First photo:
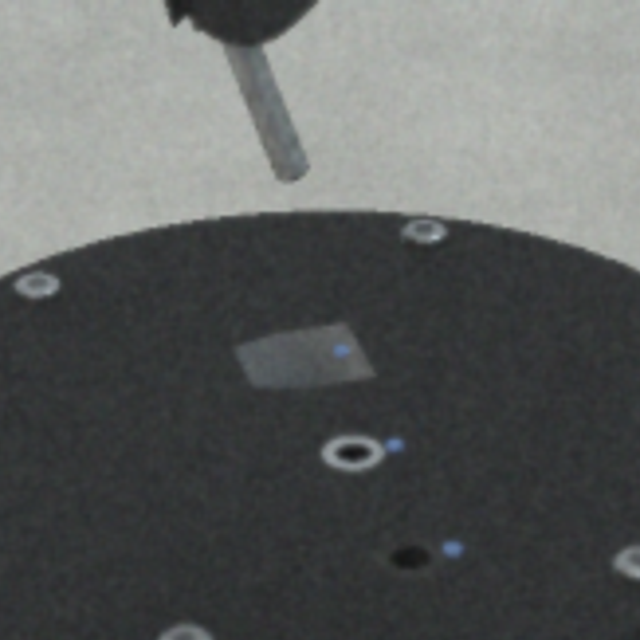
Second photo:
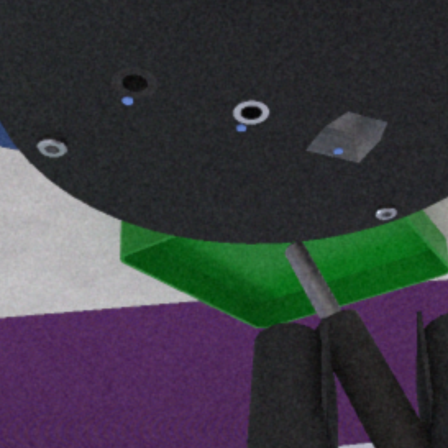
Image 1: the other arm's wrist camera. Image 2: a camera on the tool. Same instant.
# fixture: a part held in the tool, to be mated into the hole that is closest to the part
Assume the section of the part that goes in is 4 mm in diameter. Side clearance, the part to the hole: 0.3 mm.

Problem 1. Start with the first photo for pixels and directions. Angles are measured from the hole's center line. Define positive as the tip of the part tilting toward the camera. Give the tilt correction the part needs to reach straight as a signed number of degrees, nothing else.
-9
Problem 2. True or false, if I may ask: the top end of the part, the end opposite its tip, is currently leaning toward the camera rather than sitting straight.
False
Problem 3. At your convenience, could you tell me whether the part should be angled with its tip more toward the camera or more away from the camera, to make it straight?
Away
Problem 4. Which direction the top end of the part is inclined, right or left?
It is inclined to the left.
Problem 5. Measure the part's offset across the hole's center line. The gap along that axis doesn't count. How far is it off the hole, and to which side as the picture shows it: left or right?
4.8 mm to the left
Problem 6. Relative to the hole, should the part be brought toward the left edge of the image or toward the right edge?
It should be brought toward the right edge.
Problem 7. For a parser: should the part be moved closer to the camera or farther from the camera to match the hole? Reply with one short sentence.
It should be moved closer to the camera.
